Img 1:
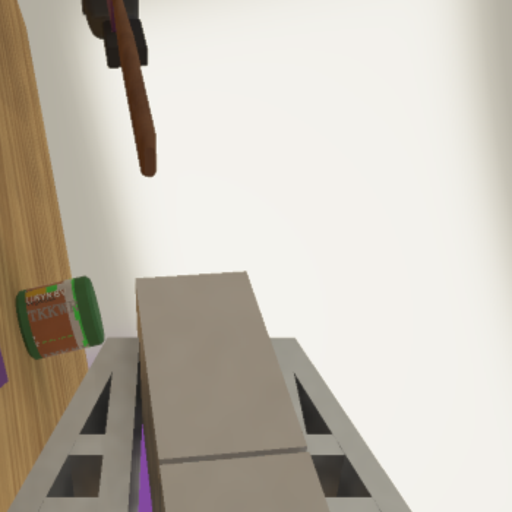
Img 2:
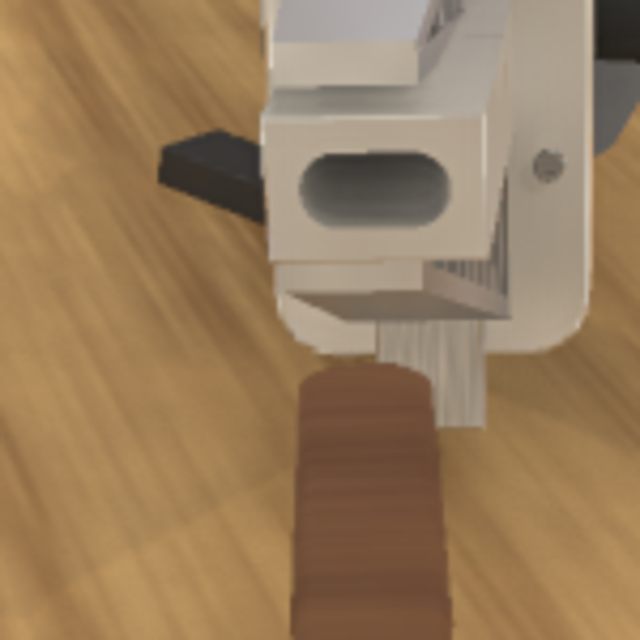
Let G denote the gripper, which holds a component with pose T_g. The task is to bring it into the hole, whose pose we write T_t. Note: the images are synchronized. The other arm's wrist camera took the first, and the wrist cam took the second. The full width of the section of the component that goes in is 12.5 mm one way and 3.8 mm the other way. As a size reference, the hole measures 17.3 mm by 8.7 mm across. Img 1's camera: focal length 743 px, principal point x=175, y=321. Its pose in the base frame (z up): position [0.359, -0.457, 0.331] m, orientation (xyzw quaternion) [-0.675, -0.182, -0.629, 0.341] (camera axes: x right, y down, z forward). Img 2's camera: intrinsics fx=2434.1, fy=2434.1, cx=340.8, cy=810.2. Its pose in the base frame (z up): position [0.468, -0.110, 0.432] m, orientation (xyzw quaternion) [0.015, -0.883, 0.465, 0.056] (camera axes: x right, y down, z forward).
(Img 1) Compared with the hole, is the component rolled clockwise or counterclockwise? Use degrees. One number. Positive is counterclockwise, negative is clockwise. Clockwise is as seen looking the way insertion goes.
-1
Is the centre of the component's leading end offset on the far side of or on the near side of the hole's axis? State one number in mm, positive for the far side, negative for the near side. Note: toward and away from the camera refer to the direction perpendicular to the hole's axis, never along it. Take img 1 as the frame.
-5
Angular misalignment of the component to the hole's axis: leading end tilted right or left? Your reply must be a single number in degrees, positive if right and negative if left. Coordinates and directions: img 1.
0
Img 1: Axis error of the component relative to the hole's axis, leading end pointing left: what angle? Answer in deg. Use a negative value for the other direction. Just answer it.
0
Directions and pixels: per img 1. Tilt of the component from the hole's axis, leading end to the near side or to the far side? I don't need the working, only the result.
far side
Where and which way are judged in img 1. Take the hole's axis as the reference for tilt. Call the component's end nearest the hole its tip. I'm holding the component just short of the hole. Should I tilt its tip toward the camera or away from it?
Toward the camera.
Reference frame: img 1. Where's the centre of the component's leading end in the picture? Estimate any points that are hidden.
x=150, y=162
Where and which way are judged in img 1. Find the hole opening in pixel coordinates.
x=189, y=339
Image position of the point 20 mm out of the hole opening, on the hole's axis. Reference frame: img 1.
x=175, y=269
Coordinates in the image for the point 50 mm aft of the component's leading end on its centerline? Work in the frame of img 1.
x=128, y=59
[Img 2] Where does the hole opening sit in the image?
x=374, y=190
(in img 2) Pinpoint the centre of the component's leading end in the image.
x=364, y=375
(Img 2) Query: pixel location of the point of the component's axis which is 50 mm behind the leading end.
x=371, y=619
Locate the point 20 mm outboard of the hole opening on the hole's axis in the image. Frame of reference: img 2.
x=355, y=245
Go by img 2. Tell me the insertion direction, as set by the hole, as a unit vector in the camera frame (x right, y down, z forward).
[0.11, -0.51, 0.85]
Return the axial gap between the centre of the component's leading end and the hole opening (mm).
55 mm
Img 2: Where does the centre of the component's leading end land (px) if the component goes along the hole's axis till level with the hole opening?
x=415, y=201
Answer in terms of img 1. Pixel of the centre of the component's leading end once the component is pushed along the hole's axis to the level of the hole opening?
x=181, y=317
